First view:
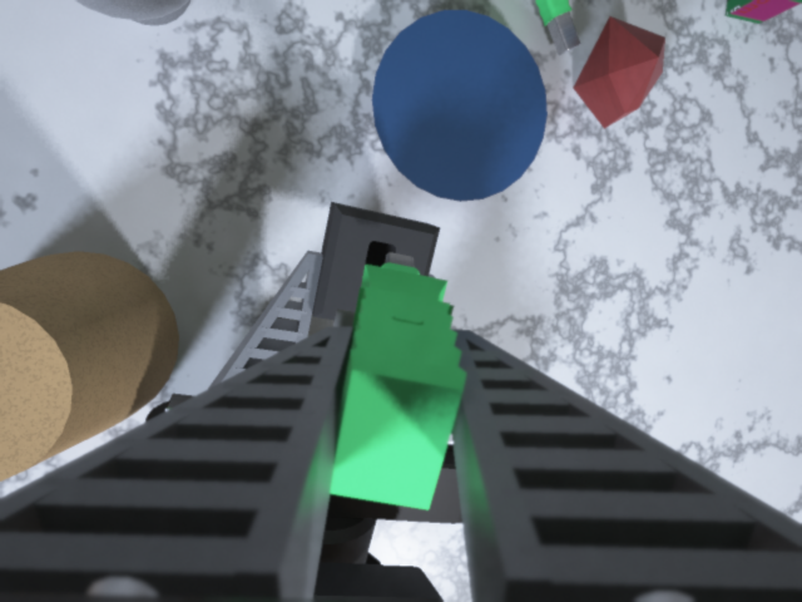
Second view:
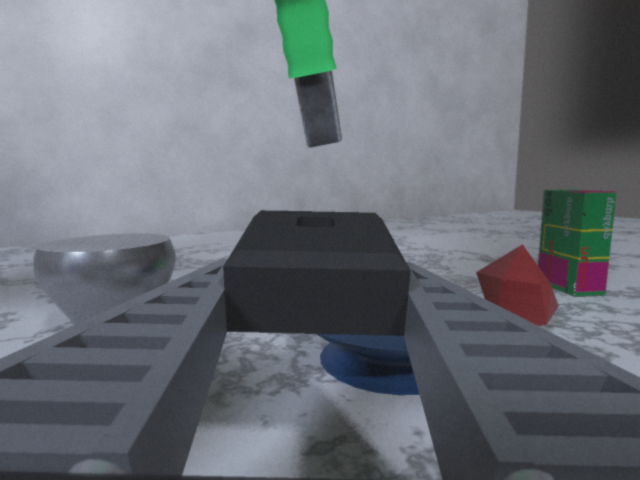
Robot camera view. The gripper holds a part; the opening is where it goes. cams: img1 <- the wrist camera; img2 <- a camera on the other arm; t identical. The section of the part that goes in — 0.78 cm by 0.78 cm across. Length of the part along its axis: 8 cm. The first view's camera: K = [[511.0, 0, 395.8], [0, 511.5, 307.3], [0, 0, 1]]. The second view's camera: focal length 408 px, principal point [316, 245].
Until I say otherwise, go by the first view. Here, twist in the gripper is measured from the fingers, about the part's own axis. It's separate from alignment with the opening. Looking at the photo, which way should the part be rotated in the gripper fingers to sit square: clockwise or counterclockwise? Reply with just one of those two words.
counterclockwise

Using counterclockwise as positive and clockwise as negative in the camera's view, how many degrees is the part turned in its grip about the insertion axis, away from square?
-10°

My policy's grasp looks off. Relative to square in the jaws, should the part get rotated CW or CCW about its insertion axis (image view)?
CCW

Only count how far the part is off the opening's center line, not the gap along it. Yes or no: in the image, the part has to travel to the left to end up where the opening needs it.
Yes

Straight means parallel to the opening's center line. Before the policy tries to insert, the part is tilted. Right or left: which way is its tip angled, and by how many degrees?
Right, 13 degrees

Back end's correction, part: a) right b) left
a

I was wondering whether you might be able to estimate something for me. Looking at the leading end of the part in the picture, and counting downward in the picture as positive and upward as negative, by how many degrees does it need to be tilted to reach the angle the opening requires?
+6°
